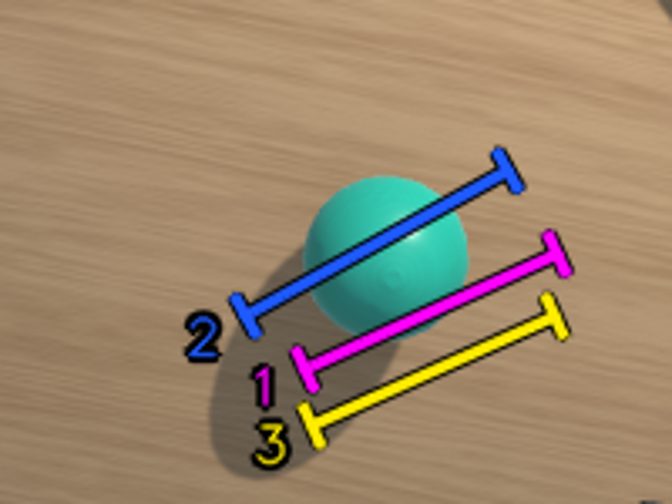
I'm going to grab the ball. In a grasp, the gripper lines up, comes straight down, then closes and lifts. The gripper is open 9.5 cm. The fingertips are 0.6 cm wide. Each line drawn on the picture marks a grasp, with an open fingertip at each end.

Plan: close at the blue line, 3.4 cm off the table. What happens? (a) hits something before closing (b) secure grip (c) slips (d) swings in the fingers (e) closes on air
b
